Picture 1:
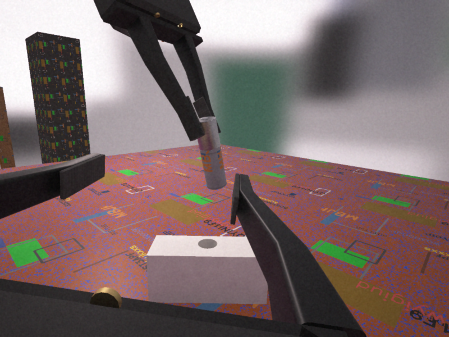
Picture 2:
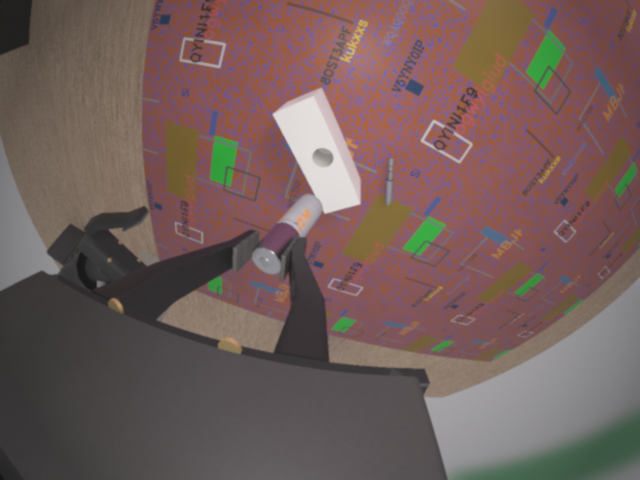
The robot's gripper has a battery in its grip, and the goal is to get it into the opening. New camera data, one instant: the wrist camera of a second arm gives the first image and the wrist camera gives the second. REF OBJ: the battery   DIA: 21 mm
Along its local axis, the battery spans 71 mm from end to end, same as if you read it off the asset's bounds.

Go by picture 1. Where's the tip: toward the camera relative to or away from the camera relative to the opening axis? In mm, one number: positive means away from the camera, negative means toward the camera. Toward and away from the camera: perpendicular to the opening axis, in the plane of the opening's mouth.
-5.3
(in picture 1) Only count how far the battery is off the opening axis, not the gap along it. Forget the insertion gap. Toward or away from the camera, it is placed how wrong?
Too much toward the camera
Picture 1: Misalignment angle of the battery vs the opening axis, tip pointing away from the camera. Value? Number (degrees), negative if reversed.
10
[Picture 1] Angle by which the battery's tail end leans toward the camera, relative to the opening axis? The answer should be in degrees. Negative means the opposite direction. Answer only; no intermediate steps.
10
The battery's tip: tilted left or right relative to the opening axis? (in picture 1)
Right
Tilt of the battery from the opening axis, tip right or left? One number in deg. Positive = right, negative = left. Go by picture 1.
10
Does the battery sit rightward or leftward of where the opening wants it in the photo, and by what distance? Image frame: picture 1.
Rightward, 9.0 mm
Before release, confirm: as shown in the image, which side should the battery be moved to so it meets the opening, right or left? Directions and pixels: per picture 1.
Left
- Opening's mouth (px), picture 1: (207, 243)
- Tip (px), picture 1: (216, 185)
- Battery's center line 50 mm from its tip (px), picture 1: (208, 139)
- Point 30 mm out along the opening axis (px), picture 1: (207, 218)
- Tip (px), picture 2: (310, 205)
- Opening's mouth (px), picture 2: (322, 157)
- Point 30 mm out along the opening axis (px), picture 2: (318, 171)
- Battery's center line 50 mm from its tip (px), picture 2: (281, 242)
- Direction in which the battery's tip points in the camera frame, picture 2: [0.33, -0.56, 0.76]
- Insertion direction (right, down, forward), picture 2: [0.11, -0.67, 0.73]
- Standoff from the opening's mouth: 69.8 mm
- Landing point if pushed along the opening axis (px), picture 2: (321, 166)
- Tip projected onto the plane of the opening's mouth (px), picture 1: (215, 246)
